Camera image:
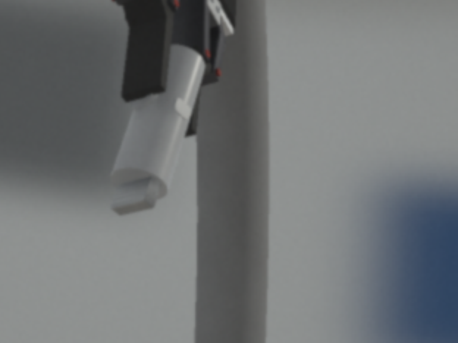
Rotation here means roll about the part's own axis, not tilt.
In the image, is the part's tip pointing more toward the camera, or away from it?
toward
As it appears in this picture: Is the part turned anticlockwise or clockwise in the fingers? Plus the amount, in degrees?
14° anticlockwise
